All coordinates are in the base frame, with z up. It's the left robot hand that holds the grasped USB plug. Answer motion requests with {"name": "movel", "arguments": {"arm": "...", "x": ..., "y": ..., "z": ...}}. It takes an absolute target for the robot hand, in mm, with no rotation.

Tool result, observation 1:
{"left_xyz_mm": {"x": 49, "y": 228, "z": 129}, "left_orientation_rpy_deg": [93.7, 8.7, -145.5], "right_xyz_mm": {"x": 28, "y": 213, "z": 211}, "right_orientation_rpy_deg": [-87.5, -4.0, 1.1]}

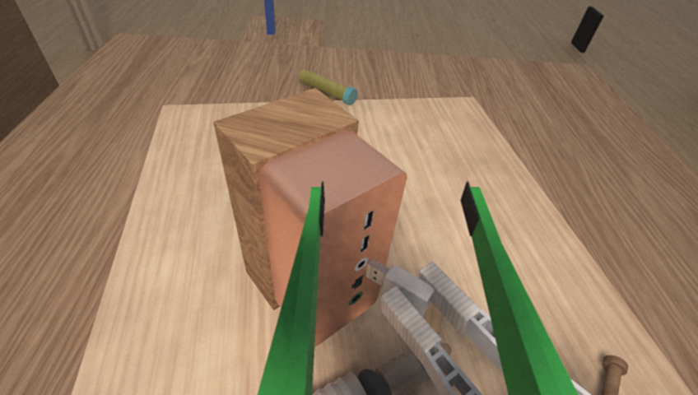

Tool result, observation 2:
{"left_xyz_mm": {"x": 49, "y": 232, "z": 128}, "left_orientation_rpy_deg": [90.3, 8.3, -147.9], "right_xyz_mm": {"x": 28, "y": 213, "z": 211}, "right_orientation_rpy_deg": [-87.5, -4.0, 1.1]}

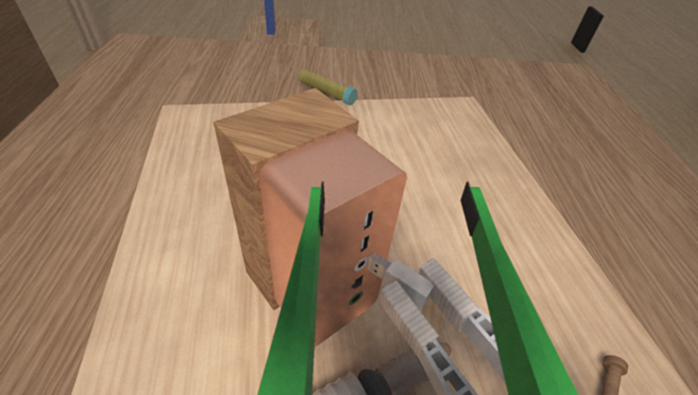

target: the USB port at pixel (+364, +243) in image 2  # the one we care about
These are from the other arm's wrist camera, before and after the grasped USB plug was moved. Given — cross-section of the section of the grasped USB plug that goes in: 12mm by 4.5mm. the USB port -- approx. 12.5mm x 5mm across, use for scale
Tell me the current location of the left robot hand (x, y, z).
{"x": 49, "y": 232, "z": 128}
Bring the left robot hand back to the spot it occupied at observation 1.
{"name": "movel", "arguments": {"arm": "left", "x": 49, "y": 228, "z": 129}}
